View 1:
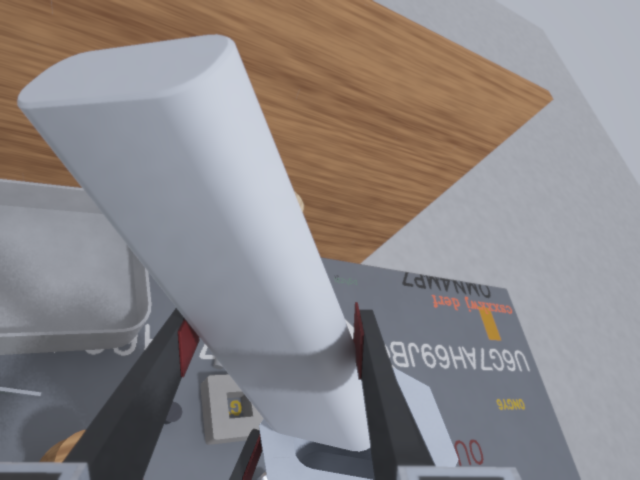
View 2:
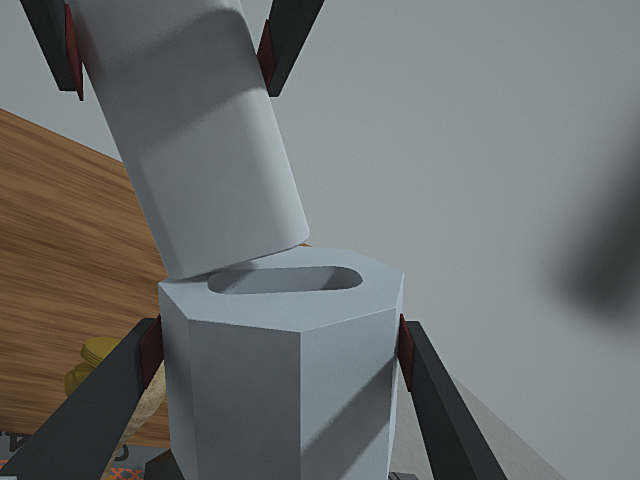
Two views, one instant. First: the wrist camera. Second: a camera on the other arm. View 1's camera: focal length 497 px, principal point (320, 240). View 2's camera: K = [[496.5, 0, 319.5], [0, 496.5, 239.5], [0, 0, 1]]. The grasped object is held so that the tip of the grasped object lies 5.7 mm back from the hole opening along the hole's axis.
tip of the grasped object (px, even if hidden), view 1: (323, 417)
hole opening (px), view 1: (356, 445)
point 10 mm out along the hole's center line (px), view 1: (358, 435)
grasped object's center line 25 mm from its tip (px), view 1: (302, 381)
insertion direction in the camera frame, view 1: [-0.02, 0.66, 0.75]
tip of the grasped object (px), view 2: (240, 254)
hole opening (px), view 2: (285, 279)
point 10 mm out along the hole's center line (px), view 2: (285, 243)
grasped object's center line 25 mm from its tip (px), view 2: (210, 167)
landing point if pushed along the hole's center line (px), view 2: (241, 274)
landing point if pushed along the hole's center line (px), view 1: (323, 423)

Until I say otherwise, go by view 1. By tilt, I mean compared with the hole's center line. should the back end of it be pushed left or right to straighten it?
right

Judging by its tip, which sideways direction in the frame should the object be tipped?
Left

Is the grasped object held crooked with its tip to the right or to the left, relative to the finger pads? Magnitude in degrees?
17° right

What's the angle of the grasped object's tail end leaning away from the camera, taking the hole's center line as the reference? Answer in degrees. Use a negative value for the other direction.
1

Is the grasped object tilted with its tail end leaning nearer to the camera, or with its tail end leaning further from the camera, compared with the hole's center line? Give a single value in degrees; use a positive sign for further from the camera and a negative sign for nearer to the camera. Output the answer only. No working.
1

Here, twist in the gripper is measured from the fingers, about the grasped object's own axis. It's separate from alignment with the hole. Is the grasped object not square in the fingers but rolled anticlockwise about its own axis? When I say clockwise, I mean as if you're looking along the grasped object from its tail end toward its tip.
no

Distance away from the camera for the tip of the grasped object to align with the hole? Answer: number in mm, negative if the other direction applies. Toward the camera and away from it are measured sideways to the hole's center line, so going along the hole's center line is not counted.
-6

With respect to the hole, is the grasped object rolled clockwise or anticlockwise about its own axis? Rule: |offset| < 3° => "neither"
clockwise
